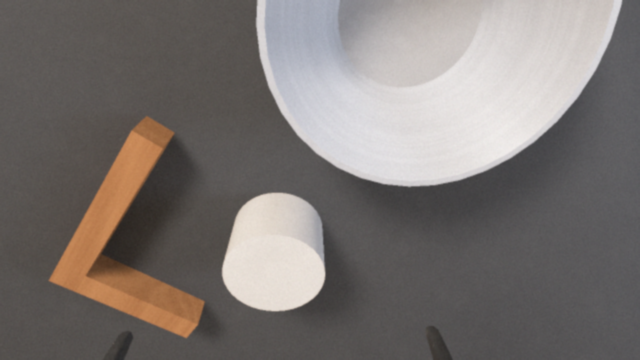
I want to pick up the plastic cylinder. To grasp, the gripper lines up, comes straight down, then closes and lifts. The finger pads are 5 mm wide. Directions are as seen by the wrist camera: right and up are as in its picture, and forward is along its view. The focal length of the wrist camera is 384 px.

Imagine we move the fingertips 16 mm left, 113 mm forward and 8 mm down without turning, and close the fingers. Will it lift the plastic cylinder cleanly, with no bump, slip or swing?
No.

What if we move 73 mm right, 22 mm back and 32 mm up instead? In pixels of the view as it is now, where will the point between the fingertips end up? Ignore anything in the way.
[509, 255]
